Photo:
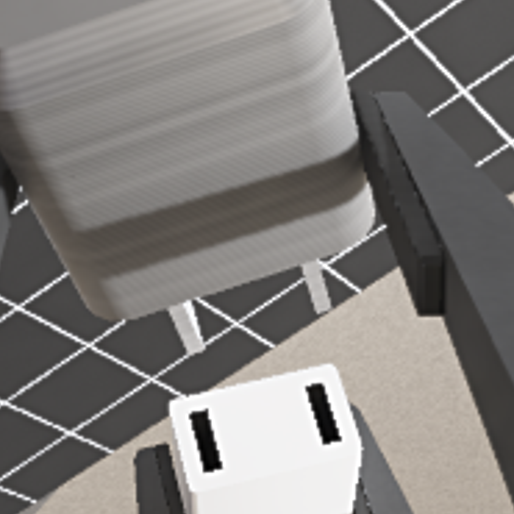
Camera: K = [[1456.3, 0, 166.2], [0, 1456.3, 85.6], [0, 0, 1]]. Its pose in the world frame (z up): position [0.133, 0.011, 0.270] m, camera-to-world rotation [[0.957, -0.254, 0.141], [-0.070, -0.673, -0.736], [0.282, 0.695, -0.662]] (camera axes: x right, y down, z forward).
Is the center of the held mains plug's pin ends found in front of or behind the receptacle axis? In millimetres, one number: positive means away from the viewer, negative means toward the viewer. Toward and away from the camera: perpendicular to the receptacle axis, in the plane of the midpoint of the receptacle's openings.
4
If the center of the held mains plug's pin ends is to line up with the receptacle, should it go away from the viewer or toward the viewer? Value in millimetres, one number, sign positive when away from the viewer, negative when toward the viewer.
-4
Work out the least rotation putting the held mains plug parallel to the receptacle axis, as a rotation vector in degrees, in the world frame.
[4, 1, -10]
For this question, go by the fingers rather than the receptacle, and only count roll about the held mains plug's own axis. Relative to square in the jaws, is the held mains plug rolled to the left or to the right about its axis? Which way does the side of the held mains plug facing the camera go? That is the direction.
right
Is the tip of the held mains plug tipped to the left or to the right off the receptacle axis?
right
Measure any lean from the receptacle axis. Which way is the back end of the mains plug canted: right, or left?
It's canted left.
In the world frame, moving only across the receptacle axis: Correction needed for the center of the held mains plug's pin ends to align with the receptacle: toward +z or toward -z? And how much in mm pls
4 mm +z
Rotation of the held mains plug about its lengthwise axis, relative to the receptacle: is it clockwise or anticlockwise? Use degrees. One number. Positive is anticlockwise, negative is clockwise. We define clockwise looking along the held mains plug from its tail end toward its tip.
0
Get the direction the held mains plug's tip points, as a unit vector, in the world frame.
[0.17, -0.98, -0.02]
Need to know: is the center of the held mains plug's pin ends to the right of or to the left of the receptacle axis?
left
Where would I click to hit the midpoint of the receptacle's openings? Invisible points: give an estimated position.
(264, 426)
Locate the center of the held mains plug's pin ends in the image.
(252, 306)
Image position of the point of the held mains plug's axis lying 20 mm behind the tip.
(210, 193)
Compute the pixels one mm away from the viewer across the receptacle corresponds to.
9.0
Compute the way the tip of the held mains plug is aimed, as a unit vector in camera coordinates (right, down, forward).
[0.23, 0.60, 0.77]
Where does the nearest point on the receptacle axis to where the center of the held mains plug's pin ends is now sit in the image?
(266, 345)
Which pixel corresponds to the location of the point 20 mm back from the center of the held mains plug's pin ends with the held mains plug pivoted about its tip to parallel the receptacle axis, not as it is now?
(254, 193)
